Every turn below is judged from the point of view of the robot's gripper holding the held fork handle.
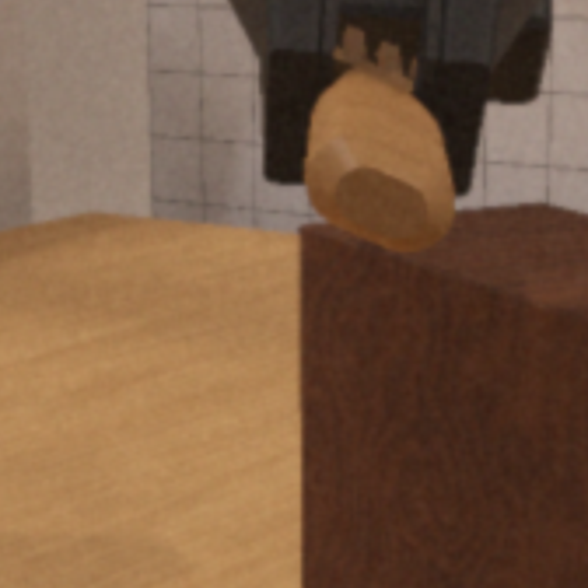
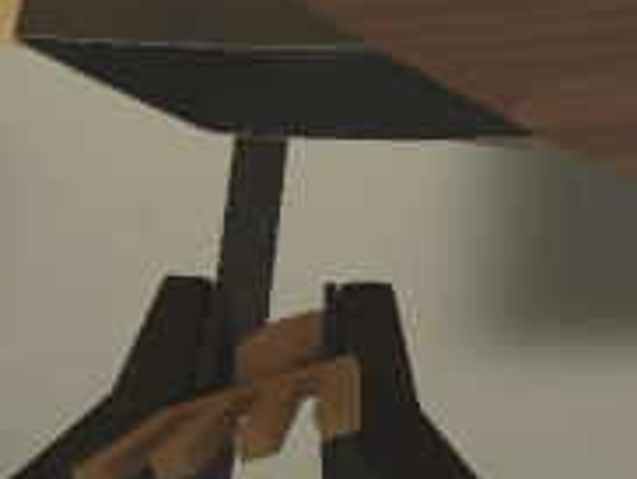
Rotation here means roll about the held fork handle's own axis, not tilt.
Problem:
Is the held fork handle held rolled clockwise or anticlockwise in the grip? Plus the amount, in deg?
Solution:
anticlockwise, 20°
